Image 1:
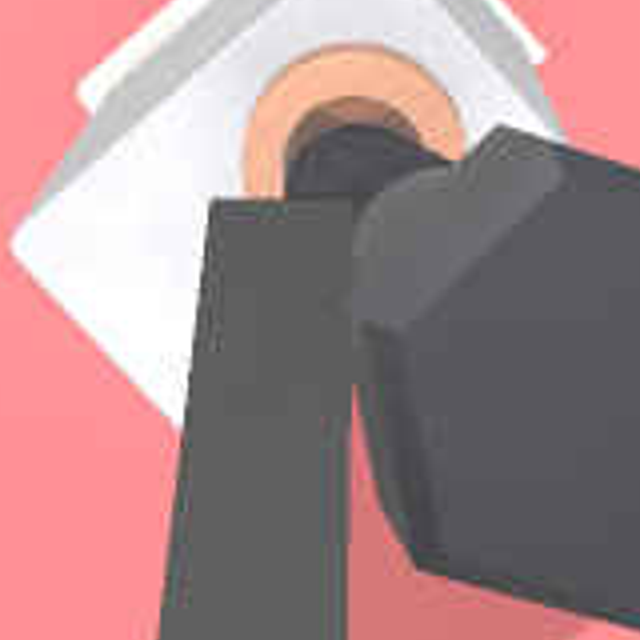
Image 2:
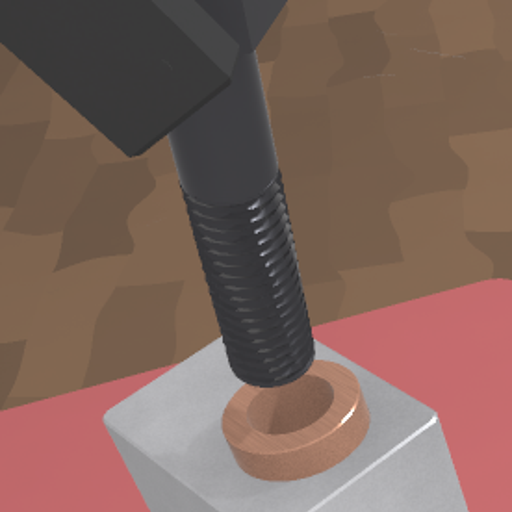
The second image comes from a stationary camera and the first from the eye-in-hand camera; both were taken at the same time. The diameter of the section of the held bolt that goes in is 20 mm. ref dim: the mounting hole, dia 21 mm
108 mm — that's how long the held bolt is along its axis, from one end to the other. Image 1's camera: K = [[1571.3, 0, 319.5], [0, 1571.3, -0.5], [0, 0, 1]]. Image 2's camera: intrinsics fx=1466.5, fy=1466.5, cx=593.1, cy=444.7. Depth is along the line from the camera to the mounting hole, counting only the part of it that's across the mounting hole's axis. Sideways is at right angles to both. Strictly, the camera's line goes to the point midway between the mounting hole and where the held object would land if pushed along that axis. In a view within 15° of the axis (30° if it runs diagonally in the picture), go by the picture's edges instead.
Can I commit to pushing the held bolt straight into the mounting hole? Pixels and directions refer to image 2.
Not yet. Tilt the held bolt's back end 6 degrees left and 12 degrees farther from the camera, pivoting on its tip. Then slide it straight in.
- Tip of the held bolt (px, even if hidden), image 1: (353, 192)
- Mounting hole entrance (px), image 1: (354, 165)
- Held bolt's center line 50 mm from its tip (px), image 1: (431, 254)
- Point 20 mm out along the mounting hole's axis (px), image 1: (353, 208)
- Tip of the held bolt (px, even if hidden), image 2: (272, 357)
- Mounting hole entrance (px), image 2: (290, 404)
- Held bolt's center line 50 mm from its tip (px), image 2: (233, 188)
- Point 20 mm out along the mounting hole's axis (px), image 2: (262, 337)
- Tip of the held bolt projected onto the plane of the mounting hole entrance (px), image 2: (291, 403)
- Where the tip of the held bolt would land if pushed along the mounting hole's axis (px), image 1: (354, 163)
